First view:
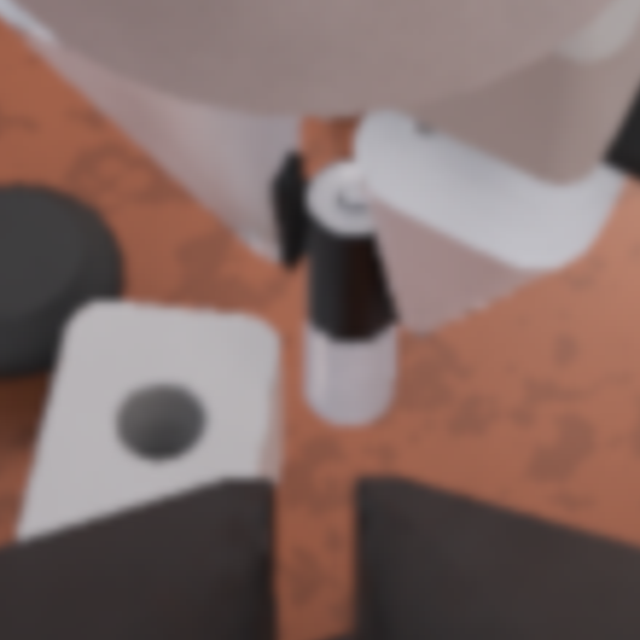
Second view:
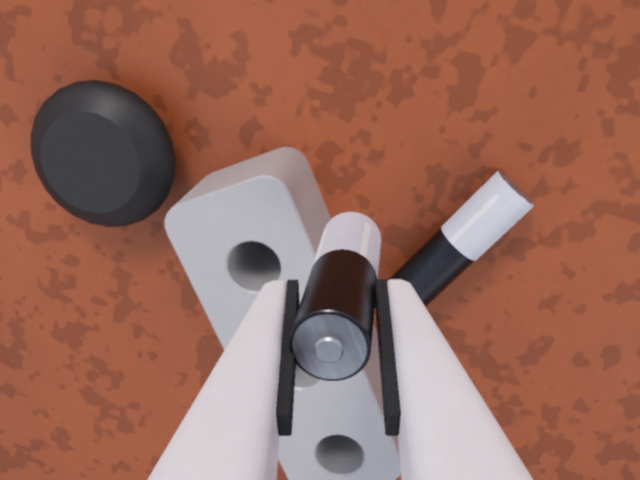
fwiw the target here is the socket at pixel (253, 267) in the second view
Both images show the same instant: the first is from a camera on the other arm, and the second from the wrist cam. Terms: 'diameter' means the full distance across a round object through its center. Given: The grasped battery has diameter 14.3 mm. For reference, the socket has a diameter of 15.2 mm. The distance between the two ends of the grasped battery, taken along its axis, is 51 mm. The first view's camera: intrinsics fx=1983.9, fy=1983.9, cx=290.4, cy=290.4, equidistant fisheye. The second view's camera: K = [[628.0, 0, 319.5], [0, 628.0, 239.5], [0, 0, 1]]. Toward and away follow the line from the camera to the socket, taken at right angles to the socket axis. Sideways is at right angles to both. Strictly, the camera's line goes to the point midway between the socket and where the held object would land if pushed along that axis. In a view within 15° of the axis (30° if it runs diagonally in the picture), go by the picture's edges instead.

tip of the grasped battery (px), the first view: (349, 388)
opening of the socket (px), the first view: (160, 421)
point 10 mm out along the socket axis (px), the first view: (155, 388)
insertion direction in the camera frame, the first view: [0.02, 0.59, 0.81]
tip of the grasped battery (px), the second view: (351, 238)
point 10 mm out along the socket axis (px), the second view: (244, 283)
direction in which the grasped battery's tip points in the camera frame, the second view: [0.12, -0.38, 0.92]
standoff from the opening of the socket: 11.2 mm
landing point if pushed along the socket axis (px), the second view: (355, 223)
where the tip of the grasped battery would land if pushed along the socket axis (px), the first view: (348, 425)

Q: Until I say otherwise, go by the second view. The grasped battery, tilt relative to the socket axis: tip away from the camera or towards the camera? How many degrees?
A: 0 degrees

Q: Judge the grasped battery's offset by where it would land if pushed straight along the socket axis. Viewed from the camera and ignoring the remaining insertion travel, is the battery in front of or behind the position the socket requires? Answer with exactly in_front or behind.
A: in_front

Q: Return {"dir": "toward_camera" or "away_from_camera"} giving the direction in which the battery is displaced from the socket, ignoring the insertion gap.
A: {"dir": "toward_camera"}

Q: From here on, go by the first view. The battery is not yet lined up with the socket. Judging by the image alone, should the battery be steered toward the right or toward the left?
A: Toward the left
